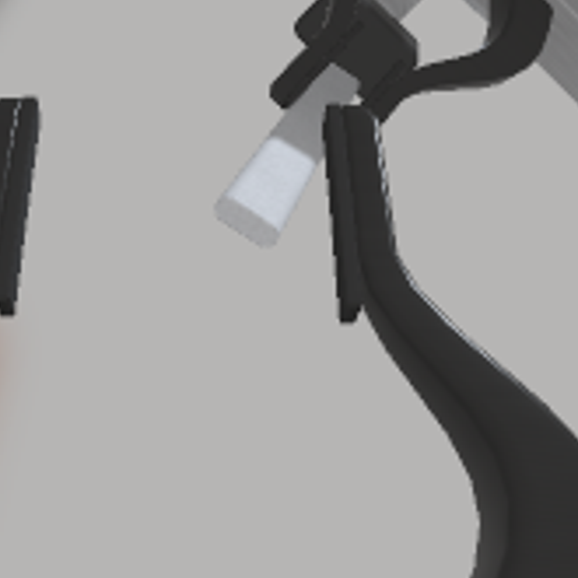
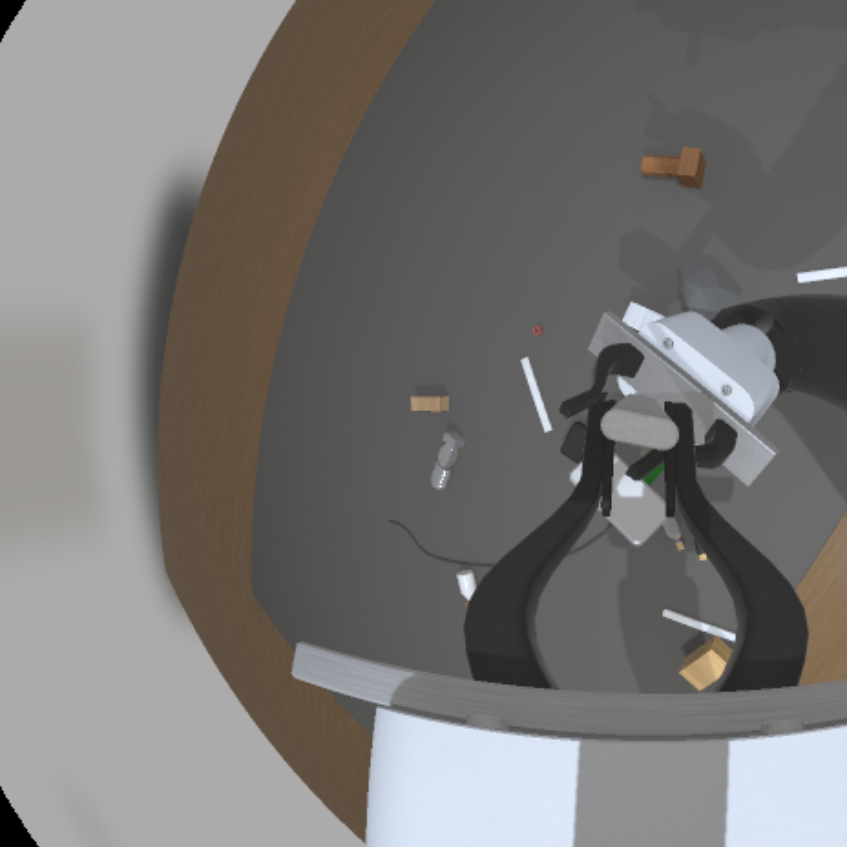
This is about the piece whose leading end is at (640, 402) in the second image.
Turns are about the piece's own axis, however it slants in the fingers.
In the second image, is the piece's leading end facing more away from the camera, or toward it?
Away
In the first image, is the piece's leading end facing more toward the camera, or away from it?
Toward
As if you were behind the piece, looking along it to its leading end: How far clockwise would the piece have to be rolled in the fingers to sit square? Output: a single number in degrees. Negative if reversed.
-10.5
